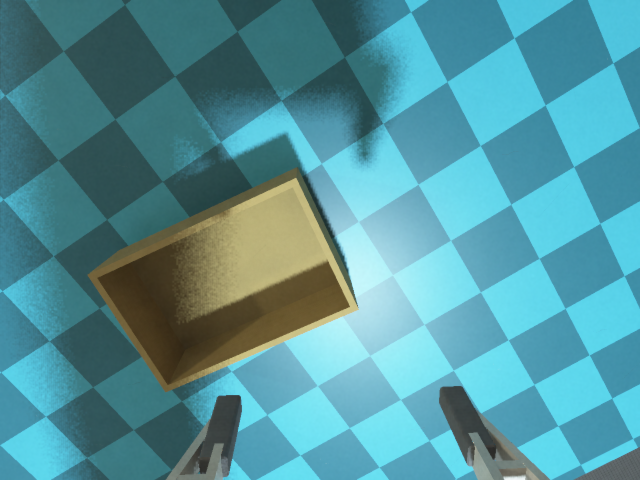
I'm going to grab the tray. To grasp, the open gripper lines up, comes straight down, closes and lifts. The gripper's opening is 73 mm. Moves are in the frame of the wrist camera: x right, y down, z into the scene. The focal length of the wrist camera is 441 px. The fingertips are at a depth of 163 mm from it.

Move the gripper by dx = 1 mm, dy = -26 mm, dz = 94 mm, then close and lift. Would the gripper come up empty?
Yes

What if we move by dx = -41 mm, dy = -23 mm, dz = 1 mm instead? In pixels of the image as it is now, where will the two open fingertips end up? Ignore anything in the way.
(130, 338) and (328, 331)

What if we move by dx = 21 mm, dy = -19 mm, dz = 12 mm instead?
(301, 342) and (484, 335)

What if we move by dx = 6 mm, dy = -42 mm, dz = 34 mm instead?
(269, 281) and (431, 275)

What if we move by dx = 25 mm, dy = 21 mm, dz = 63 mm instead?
(313, 399) and (455, 393)

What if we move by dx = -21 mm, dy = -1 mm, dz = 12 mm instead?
(193, 389) and (377, 382)

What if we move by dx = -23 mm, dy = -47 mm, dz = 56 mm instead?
(215, 266) and (362, 261)

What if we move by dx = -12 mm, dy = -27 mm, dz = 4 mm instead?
(211, 326) and (404, 319)

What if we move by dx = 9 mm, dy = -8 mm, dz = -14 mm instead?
(260, 395) and (475, 387)
